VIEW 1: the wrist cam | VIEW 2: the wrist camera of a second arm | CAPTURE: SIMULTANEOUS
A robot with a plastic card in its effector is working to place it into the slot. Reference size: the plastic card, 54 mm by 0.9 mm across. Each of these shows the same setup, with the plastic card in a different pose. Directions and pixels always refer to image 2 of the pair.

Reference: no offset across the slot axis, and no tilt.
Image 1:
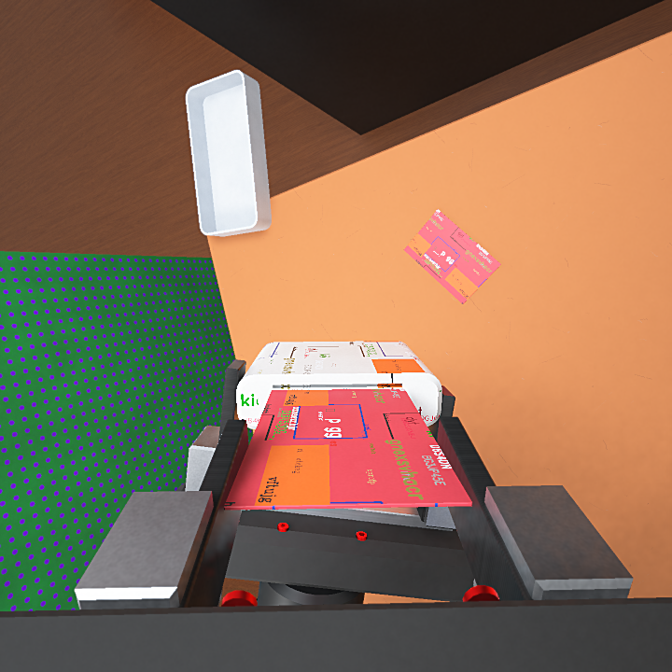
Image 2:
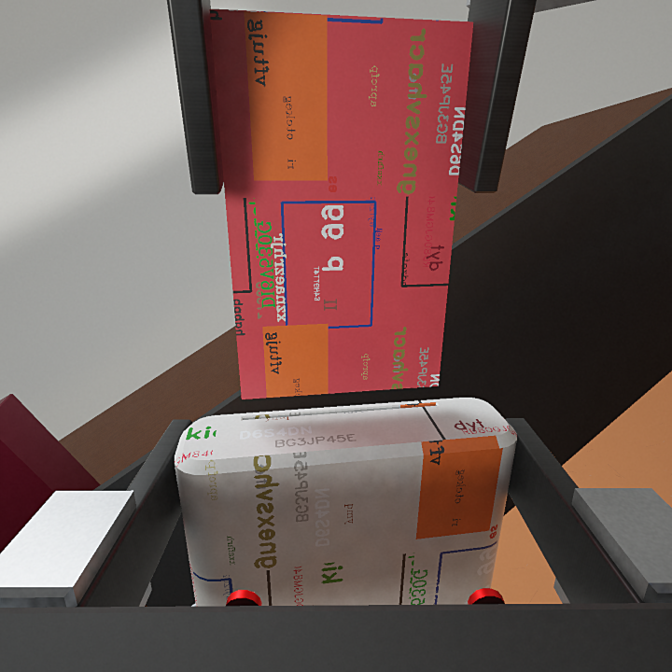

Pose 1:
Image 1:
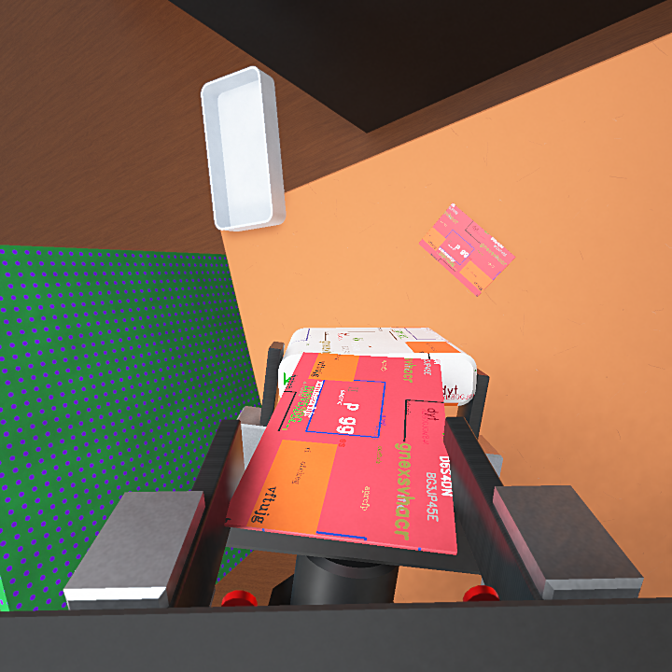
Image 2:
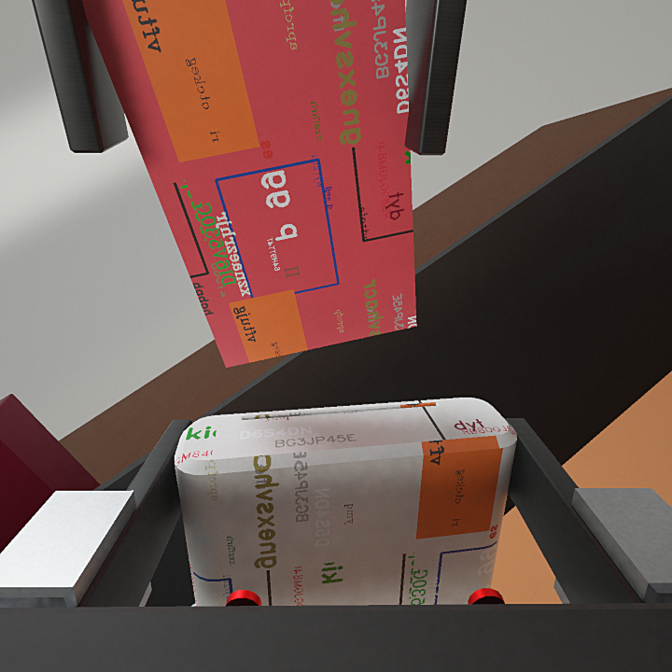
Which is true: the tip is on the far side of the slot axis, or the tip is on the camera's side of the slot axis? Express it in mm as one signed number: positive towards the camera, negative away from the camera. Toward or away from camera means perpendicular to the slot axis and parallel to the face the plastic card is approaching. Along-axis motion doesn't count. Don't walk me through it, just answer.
-7

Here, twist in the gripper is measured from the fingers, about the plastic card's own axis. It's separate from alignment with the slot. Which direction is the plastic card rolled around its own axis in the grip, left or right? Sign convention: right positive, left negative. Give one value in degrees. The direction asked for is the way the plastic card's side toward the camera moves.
+2

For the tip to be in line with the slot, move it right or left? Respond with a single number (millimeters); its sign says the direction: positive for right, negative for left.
+6

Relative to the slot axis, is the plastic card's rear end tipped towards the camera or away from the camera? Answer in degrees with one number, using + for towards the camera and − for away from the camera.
+17

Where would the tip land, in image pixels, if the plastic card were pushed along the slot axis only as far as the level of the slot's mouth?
(322, 398)

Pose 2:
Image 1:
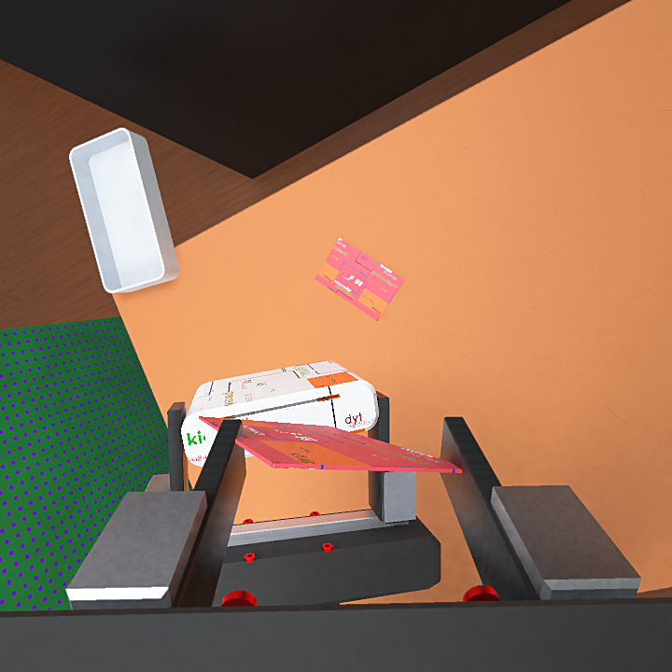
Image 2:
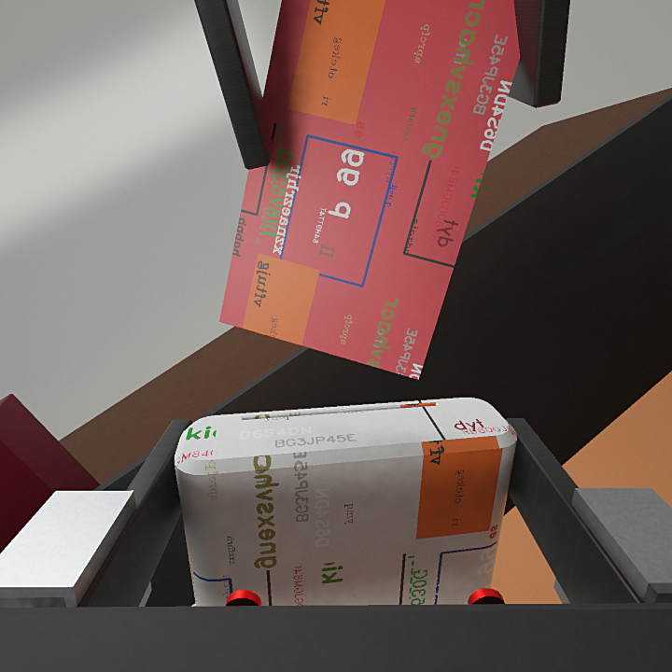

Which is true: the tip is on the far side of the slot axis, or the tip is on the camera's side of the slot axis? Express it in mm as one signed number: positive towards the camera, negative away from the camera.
+1

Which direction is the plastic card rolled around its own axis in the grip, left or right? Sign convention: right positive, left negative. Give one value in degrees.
-8

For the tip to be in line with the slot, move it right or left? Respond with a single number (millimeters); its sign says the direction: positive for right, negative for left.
+7

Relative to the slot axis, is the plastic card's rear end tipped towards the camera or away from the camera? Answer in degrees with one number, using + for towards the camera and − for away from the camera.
-7

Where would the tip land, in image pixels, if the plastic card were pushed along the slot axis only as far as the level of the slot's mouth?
(317, 413)
